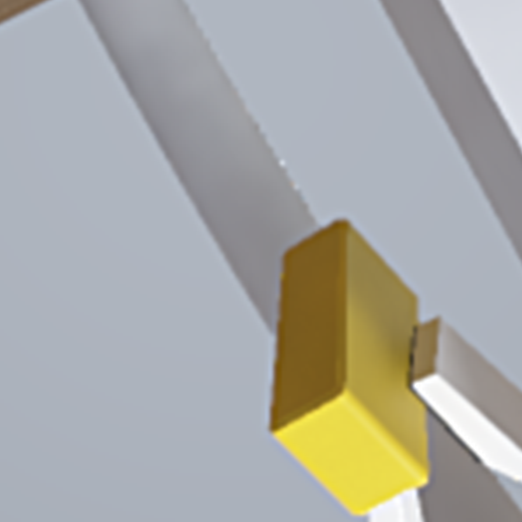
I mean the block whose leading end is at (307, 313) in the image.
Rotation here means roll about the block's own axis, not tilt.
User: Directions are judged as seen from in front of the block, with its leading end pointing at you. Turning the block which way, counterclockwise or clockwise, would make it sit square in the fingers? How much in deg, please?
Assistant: 8 deg clockwise
